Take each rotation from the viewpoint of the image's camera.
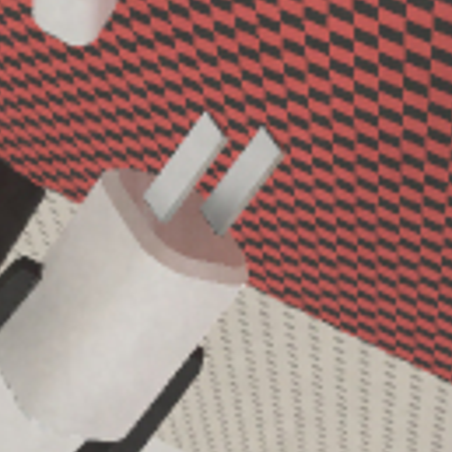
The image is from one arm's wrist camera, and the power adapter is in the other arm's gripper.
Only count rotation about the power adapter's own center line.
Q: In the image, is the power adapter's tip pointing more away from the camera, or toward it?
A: toward

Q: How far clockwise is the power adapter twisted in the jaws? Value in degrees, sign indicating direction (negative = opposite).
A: -28
